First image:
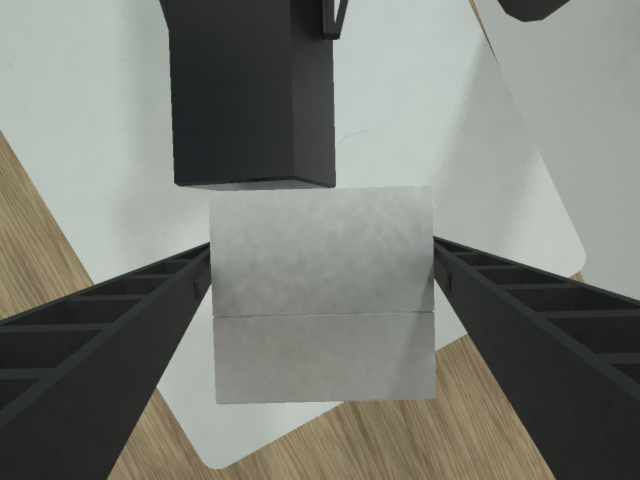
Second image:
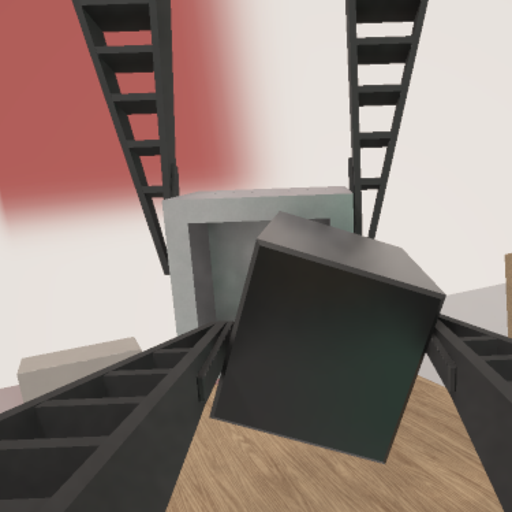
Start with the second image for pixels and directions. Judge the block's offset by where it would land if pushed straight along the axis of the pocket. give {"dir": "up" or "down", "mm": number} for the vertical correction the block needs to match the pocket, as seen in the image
{"dir": "down", "mm": 1}

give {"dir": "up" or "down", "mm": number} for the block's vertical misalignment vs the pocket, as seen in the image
{"dir": "up", "mm": 1}

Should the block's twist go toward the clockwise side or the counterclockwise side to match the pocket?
counterclockwise

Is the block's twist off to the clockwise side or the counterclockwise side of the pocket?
clockwise

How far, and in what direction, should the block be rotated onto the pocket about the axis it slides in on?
19 degrees counterclockwise

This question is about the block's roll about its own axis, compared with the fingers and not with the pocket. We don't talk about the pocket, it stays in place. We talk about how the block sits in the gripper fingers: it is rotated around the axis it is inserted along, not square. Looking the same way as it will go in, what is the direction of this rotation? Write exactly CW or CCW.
CW

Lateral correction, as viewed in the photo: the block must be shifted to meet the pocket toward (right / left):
Left
